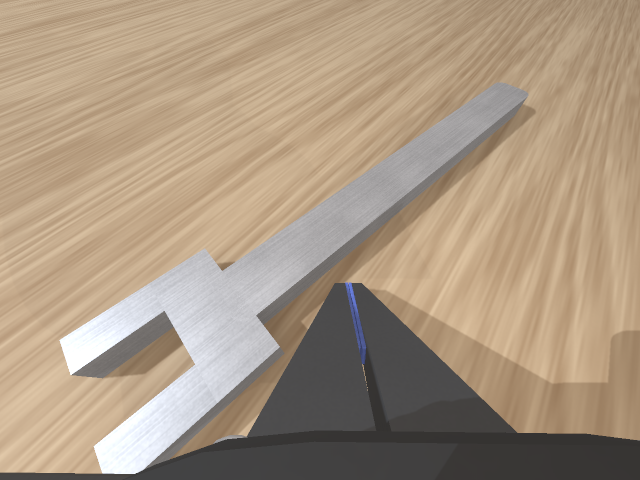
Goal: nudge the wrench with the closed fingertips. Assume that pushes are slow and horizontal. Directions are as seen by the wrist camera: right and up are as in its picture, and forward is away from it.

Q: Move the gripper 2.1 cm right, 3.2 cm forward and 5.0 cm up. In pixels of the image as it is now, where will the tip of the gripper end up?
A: [382, 174]

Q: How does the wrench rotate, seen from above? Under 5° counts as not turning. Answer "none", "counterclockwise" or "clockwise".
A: none

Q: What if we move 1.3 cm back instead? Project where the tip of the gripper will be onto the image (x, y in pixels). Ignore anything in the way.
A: [351, 297]

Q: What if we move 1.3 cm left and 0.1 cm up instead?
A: [313, 287]
